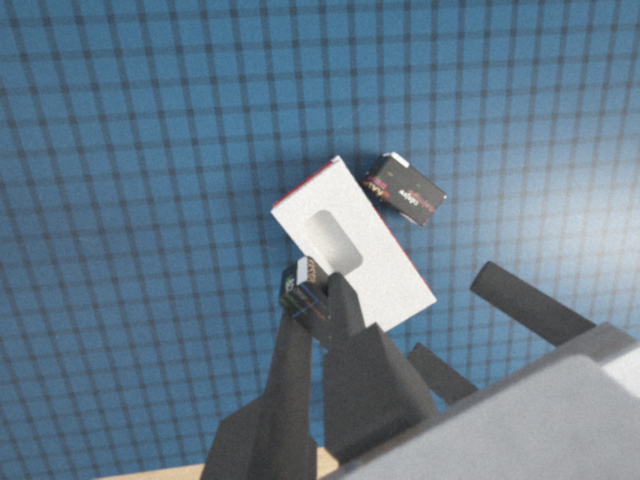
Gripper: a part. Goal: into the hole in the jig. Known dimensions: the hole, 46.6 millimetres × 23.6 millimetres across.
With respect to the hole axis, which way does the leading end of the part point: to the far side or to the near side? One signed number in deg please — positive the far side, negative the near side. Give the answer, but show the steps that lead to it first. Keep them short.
Leading end at (319, 290)
20 mm back along its center line: (321, 316)
If it were straight, that would be at (319, 311)
The difference has a component of 5.8 px to the far side
At about 1.95 px/mm, that's 5.8 / 1.95 = 3.0 mm
Its rear end leans asin(3.0 / 20) = 9° that way, so its leading end points to the near side
So: -9
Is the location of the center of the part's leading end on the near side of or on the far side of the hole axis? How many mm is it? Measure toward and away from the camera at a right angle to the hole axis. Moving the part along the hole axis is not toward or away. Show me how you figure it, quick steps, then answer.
Leading end at (319, 290), hole at (332, 244)
Gap along the axis ≈ 45.2 mm
Pushed straight in, it lands at (319, 258)
Its miss has a component of 13.2 px to the far side
Scale that way ≈ 1.44 px/mm
Offset = 13.2 / 1.44 = 9.2 mm
So: far side, 9.2 mm
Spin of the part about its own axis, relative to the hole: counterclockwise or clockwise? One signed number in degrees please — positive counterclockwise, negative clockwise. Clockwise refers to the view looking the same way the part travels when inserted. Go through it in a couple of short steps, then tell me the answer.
Across its leading end, its midline runs from (304, 299) to (333, 280)
Matched to the hole, that would run from (304, 299) to (334, 281)
So it's rolled about 1° counterclockwise
So: +1
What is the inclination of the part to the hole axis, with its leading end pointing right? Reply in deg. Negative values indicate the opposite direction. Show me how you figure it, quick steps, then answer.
Leading end at (319, 290)
20 mm back along its center line: (321, 316)
If it were straight, that would be at (319, 311)
The difference has a component of 1.6 px right
At about 2.21 px/mm, that's 1.6 / 2.21 = 0.7 mm
Its rear end leans asin(0.7 / 20) = 2° that way, so its leading end points left
So: -2
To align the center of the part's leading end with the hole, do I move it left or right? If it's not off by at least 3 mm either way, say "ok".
right
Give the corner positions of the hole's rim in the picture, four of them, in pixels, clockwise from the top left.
(295, 227), (325, 205), (367, 261), (337, 281)
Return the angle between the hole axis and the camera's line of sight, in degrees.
19°
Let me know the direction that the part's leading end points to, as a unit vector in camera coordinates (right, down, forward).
[-0.04, -0.44, 0.90]
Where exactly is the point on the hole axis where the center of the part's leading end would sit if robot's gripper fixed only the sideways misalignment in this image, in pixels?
(335, 273)
